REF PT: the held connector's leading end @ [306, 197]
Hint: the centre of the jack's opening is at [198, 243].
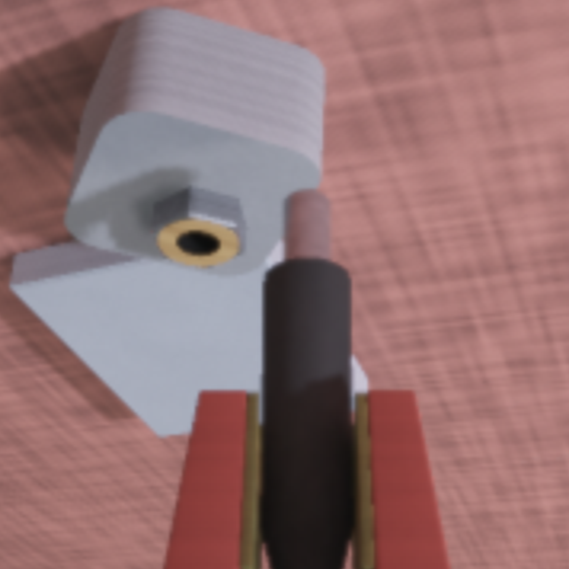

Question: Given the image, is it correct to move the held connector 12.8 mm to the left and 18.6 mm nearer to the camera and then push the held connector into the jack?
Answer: Not yet. That move goes the wrong way. Swing the held connector's tail end 2° to the left and 3° nearer to the camera, pivoting on its leading end. Shift the held connector 12.8 mm to the left and 18.6 mm further from the camera. Then guide it straight in.
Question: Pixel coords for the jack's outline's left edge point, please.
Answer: [175, 241]
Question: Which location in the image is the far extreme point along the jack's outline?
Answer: [198, 256]
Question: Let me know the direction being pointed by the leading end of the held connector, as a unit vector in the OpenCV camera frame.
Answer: [0.00, -0.94, 0.34]
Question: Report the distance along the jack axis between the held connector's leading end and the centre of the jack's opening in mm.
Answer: 5.4 mm
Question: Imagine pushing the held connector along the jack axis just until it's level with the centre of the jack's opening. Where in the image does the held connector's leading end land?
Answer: [308, 161]
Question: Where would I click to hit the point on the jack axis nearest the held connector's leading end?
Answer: [194, 278]
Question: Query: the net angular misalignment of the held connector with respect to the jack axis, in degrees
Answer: 4
